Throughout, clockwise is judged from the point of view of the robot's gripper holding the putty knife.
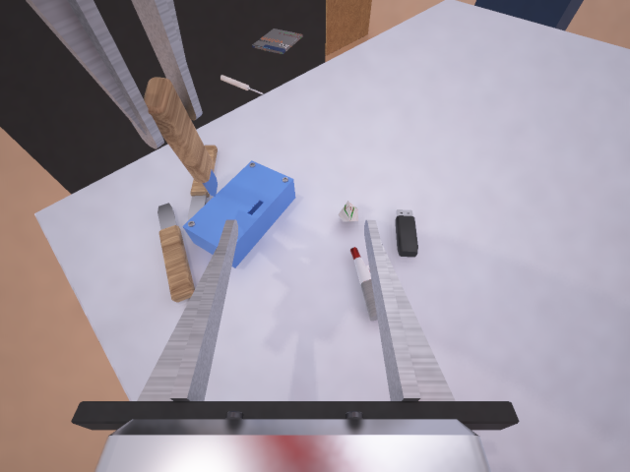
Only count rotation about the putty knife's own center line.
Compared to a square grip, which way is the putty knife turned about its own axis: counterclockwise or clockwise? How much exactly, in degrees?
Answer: 29° counterclockwise
